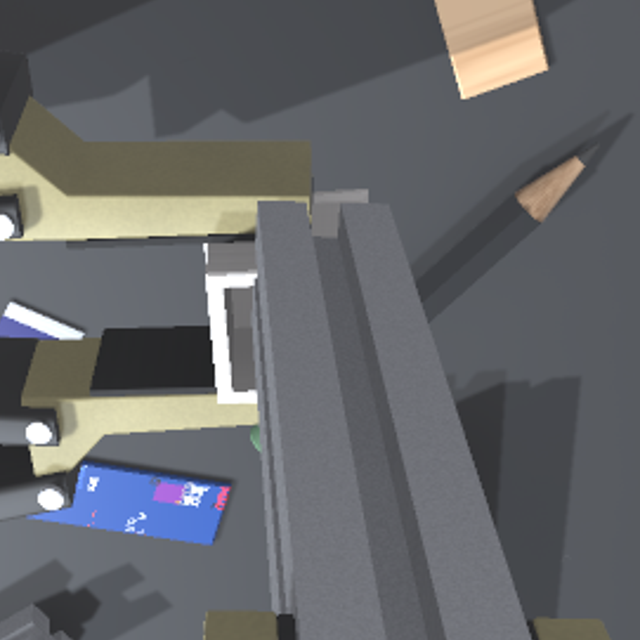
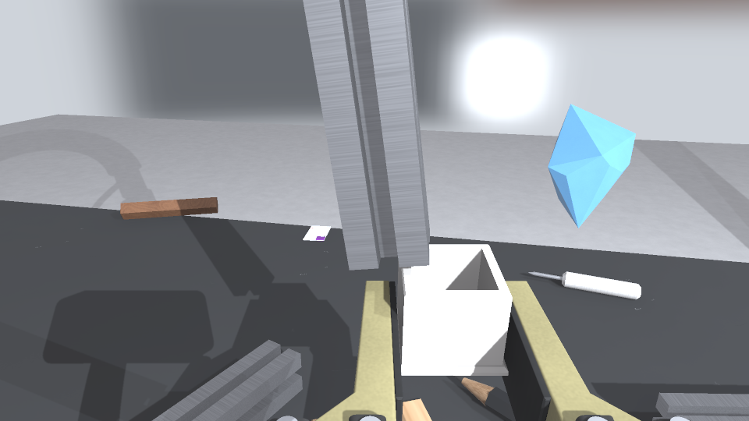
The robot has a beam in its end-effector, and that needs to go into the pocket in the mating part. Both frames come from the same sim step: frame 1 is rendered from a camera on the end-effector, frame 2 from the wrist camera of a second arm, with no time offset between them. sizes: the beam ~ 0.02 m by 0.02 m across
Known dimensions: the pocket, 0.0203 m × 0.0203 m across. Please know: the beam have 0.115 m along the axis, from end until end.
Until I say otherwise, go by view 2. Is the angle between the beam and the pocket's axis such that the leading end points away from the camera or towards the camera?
Towards
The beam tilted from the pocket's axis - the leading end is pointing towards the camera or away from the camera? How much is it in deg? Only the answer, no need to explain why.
Towards, 2°
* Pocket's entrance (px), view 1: (290, 337)
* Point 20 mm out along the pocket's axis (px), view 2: (456, 196)
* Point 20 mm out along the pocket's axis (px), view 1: (291, 409)
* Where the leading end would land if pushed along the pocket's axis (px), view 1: (318, 255)
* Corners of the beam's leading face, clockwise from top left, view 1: (257, 200), (388, 203), (377, 323), (251, 320)
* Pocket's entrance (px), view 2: (450, 267)
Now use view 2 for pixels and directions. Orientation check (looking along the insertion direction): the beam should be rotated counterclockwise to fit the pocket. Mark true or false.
True
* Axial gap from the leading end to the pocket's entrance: 2.4 mm
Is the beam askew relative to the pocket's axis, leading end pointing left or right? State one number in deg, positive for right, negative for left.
+8
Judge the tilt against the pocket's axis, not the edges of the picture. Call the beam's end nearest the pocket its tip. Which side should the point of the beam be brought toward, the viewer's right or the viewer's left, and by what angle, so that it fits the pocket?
The viewer's left, 8°
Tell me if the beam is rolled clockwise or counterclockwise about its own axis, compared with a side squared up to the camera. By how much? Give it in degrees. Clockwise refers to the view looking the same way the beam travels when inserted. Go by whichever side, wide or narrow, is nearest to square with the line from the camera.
Clockwise, 8°
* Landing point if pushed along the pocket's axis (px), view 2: (391, 257)
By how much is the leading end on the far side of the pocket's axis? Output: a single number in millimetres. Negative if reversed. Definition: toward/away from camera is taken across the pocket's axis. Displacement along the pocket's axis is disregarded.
+3.4
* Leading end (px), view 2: (392, 249)
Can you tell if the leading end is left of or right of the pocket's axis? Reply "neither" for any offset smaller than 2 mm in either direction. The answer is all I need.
Left
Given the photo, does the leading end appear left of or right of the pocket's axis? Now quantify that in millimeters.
Left, 15.6 mm
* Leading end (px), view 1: (318, 263)
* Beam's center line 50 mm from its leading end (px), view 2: (366, 54)
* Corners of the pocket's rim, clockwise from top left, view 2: (408, 248), (481, 248), (499, 290), (414, 289)
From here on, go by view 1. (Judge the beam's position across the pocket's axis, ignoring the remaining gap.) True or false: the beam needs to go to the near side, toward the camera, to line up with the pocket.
False
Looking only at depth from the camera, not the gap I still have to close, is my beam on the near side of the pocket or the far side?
It's on the near side.
